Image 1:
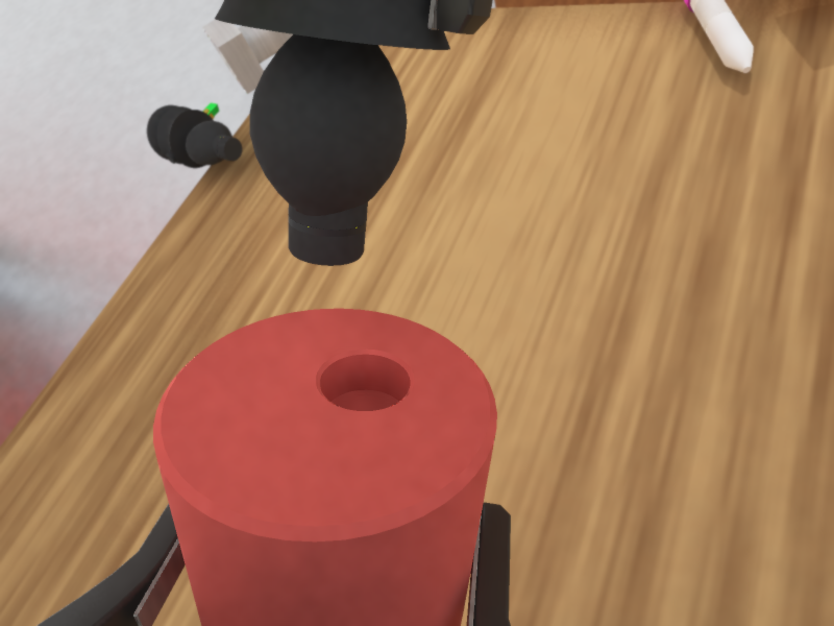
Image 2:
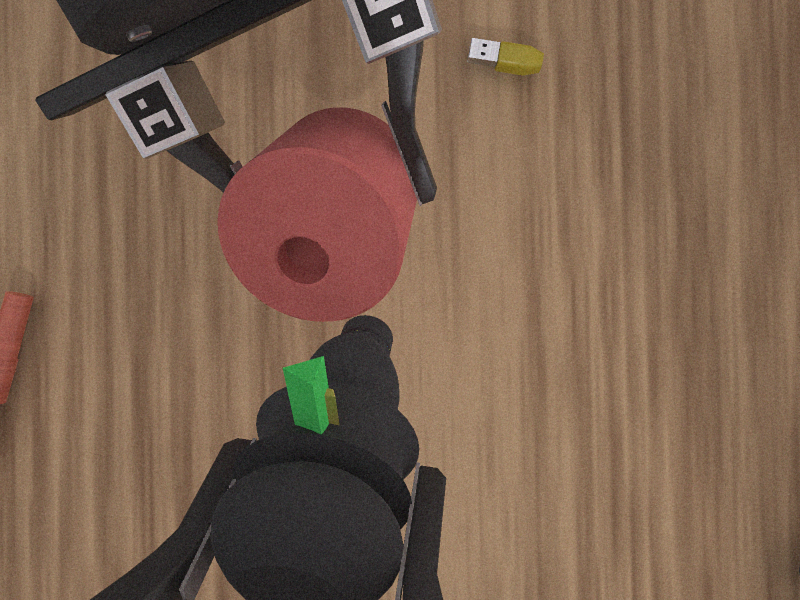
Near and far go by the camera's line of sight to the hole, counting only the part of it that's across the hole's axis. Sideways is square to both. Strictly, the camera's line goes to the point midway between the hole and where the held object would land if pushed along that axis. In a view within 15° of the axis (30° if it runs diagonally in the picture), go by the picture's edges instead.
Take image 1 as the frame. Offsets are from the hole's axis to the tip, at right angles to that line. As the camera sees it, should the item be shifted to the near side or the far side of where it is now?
the near side
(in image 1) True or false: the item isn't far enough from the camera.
False
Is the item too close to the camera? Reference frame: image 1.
No.
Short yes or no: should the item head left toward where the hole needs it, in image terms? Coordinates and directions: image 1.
No
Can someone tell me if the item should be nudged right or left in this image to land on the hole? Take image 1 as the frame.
It should be nudged right.
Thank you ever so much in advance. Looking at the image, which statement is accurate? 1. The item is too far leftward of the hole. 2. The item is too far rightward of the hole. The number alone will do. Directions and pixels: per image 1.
1
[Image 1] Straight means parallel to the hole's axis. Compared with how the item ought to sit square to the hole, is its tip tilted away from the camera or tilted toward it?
Toward it
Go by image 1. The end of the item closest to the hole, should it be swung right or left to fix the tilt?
It should be swung right.
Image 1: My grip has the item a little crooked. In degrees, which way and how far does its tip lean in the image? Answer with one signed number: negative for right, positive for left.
4°
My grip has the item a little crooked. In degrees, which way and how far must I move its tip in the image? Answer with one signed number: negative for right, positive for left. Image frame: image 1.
-4°
